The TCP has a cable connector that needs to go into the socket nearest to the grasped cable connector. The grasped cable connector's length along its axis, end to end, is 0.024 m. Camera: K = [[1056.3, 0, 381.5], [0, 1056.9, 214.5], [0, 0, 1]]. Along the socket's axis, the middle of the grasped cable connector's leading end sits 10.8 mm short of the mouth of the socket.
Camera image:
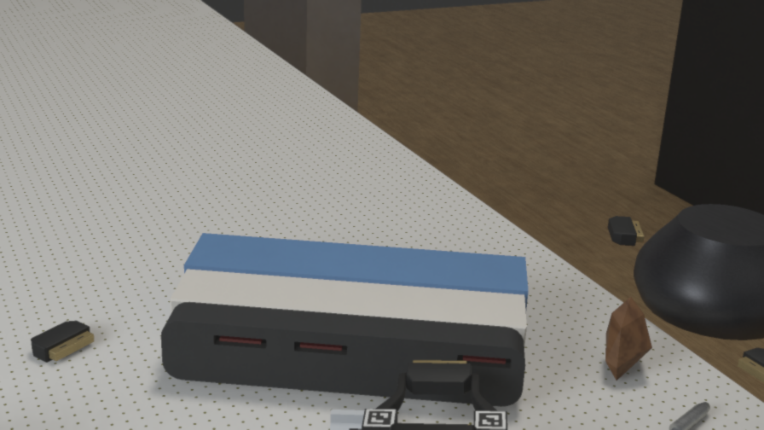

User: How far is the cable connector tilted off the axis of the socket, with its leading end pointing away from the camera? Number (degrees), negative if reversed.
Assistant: 0
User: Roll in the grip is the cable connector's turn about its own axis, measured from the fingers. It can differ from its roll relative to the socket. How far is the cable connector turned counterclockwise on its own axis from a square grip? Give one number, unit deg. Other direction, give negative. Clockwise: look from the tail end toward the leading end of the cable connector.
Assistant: 0
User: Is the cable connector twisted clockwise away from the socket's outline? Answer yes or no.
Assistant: No
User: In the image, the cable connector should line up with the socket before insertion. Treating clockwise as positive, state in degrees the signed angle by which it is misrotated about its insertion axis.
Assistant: -4°
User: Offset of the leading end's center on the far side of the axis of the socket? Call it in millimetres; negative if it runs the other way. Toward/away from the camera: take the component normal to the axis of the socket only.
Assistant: -3.1
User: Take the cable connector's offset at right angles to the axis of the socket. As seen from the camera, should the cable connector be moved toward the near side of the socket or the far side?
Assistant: far
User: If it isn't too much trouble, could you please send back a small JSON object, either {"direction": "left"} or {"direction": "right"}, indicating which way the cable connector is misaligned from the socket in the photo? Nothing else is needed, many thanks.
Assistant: {"direction": "left"}
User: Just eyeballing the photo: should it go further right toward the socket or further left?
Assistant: It should go further right.
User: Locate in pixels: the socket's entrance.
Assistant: (484, 361)
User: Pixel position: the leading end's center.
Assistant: (439, 364)
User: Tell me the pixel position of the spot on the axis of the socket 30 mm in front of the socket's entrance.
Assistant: (484, 390)
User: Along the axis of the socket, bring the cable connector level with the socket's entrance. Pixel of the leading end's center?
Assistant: (440, 354)
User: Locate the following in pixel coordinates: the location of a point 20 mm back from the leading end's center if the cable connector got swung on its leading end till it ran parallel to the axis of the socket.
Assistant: (438, 383)
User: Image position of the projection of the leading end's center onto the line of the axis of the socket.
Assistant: (484, 371)
